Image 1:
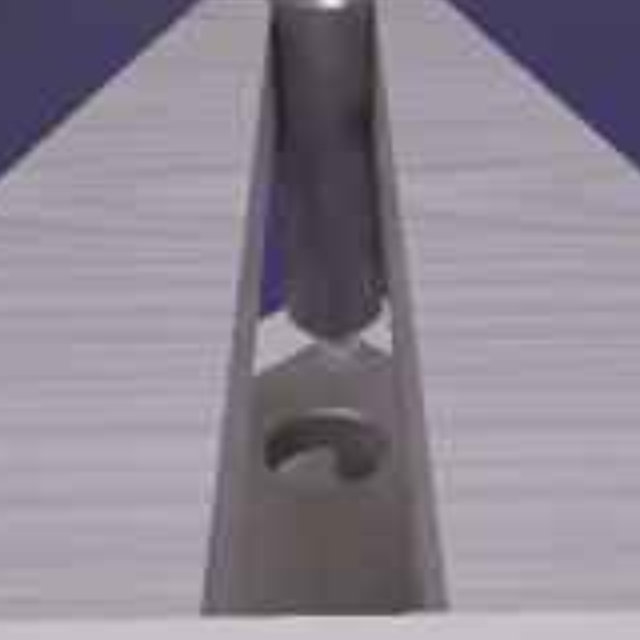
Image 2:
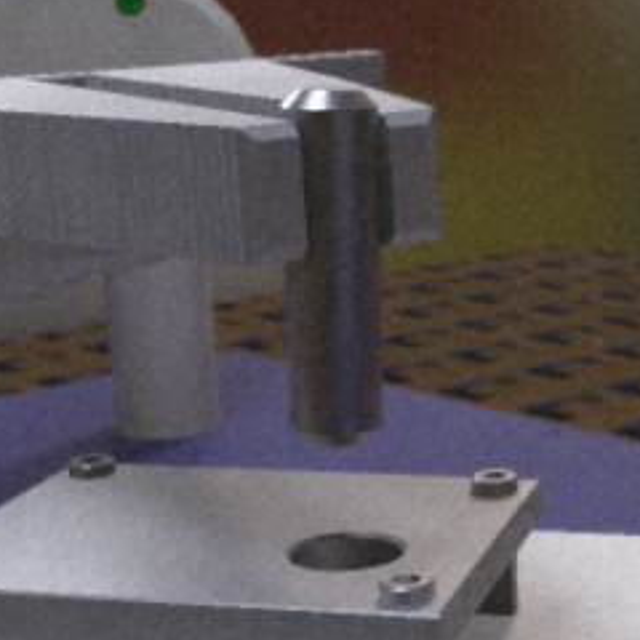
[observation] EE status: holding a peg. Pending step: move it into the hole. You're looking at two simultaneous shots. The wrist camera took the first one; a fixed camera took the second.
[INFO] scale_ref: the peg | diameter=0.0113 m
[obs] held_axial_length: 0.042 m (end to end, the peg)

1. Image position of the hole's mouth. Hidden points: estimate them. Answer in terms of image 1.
(326, 446)

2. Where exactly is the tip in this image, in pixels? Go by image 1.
(335, 324)

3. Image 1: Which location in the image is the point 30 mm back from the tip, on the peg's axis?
(323, 82)

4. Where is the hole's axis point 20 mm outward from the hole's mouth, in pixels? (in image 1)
(322, 294)

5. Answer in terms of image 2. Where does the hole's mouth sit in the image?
(346, 550)

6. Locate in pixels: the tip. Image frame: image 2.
(336, 438)

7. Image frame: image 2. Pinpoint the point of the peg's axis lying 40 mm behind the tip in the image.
(330, 109)

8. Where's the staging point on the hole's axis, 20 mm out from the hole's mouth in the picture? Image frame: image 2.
(339, 395)

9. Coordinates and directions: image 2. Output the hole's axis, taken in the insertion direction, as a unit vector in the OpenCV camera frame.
[0.02, 0.98, 0.21]

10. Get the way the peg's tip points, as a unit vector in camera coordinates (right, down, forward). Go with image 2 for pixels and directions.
[-0.01, 0.98, 0.22]

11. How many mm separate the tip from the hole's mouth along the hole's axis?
15 mm

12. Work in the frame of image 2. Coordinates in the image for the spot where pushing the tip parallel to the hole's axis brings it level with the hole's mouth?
(342, 556)

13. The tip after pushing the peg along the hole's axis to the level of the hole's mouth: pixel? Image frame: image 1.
(338, 437)

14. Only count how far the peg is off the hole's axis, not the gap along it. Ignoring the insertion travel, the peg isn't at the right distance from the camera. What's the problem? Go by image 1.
It's too far from the camera.

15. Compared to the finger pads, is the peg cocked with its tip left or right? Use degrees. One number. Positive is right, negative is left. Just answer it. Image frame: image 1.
2

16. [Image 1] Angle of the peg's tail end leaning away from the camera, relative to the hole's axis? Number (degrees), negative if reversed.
1

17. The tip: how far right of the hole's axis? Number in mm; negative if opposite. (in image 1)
1

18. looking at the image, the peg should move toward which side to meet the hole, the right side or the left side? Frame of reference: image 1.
the left side
